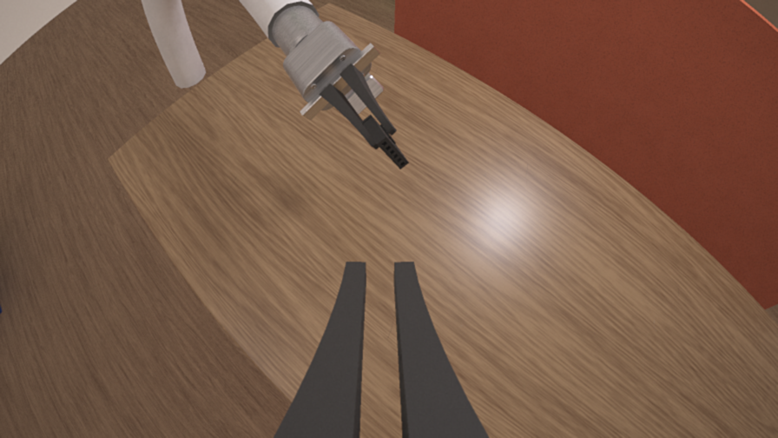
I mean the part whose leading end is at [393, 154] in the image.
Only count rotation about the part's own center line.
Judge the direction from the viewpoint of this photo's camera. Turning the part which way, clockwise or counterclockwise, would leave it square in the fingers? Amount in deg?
6° counterclockwise
